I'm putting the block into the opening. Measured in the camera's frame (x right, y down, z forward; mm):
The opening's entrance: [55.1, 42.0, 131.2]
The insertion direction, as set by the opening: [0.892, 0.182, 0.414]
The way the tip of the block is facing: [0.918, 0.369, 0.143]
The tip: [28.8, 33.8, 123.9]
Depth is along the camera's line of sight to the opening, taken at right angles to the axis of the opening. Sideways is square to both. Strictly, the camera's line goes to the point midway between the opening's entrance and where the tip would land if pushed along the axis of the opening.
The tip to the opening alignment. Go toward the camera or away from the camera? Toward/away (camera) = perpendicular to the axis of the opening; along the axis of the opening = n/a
toward
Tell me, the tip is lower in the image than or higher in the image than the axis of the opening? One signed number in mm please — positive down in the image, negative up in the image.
-4.0
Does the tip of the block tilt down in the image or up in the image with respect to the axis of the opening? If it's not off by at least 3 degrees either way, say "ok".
down
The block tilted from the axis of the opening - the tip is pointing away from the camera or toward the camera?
toward
